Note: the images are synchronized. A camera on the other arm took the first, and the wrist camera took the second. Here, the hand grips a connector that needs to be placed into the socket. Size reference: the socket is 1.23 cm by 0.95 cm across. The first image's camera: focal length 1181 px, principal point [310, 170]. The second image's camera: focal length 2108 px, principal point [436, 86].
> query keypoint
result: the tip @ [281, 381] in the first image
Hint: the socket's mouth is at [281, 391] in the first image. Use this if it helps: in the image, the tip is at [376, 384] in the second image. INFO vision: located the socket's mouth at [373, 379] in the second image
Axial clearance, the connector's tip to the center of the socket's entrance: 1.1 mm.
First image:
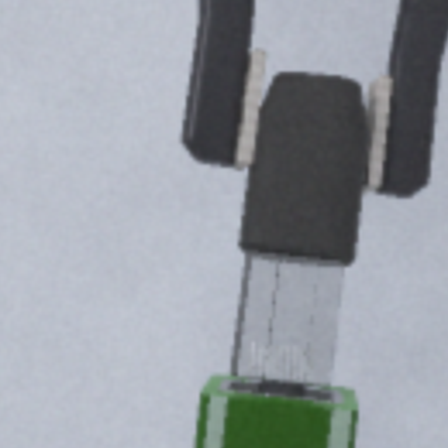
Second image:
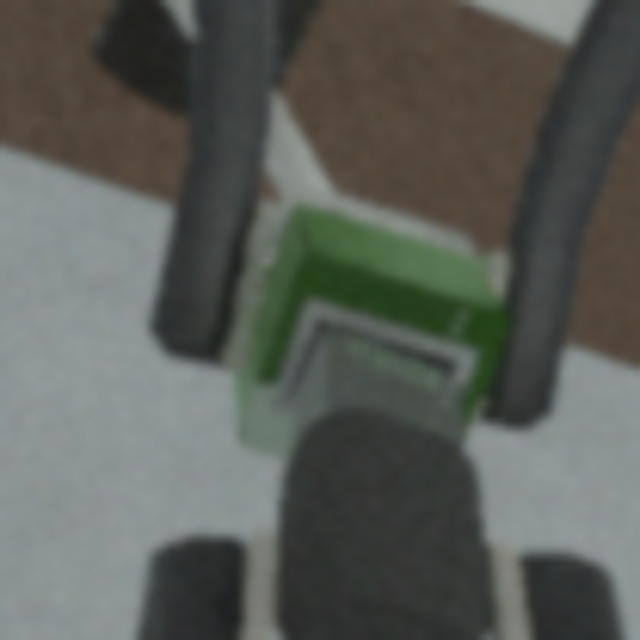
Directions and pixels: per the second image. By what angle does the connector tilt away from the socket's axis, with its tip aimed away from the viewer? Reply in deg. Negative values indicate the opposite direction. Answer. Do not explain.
-8
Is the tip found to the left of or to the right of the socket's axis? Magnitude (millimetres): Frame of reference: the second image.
0.1 mm right
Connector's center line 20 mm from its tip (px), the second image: [381, 519]
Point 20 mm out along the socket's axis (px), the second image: [397, 470]
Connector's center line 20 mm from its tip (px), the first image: [301, 217]
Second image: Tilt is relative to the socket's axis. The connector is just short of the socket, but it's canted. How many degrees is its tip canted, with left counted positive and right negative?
-6°
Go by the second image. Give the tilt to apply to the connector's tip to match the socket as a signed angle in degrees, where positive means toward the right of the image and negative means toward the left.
-6°
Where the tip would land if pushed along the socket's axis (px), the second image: [375, 380]
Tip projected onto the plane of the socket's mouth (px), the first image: [280, 391]
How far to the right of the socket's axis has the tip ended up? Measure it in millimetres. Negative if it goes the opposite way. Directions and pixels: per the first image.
-0.1
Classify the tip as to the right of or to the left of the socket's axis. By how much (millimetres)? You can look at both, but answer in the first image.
0.1 mm left
